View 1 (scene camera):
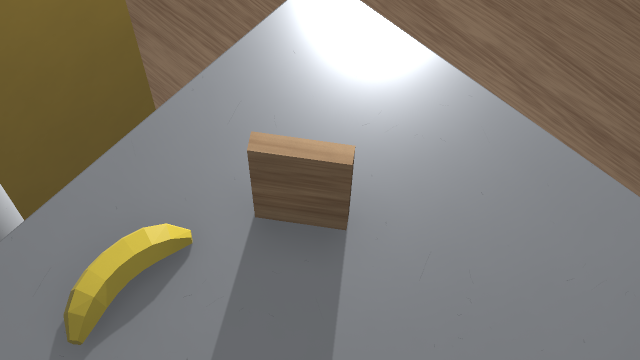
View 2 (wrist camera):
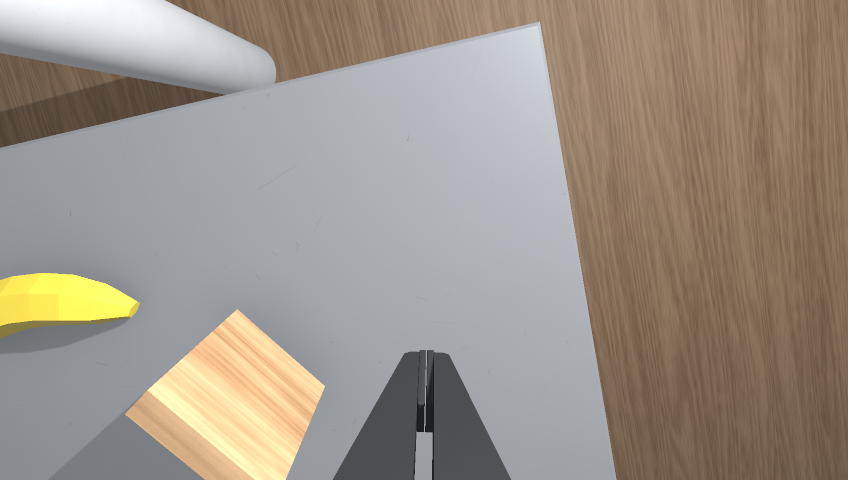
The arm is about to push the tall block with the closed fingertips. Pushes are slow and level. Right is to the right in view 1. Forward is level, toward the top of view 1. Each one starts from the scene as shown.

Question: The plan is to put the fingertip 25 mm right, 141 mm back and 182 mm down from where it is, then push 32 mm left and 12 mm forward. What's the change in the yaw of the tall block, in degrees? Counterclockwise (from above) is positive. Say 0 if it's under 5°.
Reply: 0

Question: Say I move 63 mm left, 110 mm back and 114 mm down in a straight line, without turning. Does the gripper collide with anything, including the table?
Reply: Yes.

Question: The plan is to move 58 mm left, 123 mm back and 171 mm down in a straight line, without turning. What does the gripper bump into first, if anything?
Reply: The tall block

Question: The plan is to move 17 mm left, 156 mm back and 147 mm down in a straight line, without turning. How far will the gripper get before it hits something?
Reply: About 146 mm
